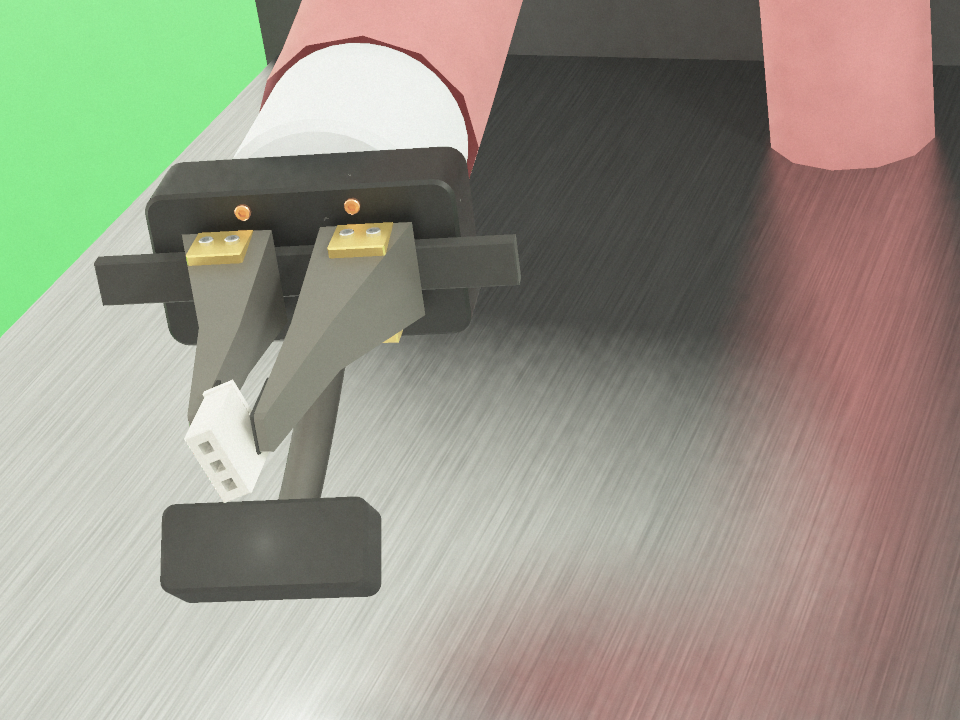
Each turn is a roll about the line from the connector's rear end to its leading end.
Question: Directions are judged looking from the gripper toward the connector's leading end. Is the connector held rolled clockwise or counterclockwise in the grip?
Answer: Clockwise
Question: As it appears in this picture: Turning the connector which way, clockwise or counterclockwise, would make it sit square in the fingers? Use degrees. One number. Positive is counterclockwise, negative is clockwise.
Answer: -20
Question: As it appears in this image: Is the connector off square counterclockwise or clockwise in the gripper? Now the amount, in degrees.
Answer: Counterclockwise, 20°
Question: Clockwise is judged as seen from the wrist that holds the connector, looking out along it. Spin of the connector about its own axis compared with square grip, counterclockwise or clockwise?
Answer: Clockwise
